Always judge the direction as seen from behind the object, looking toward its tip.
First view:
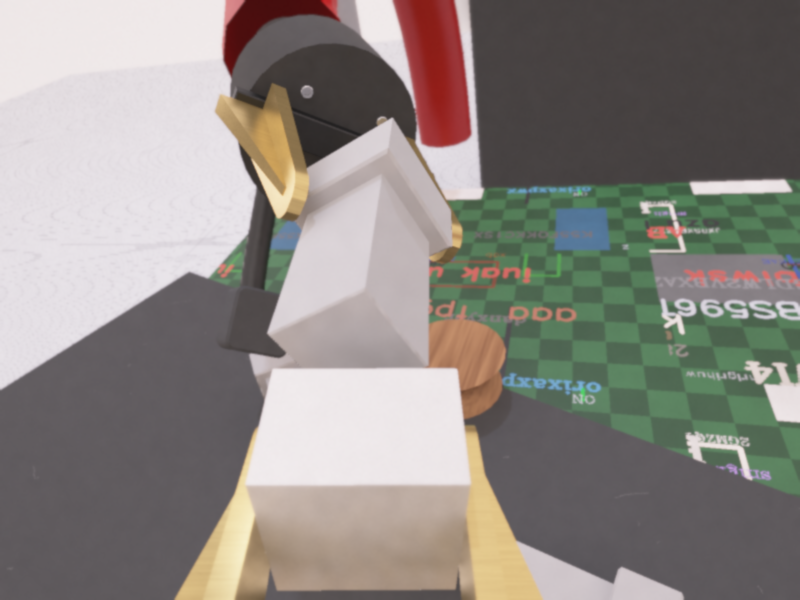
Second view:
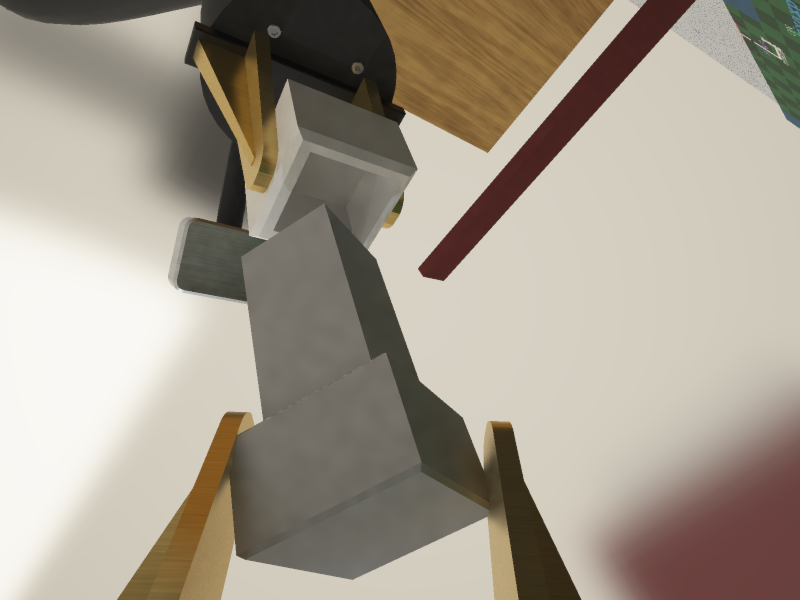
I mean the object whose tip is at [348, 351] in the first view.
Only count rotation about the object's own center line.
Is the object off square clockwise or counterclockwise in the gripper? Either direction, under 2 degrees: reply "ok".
counterclockwise

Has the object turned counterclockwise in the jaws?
yes
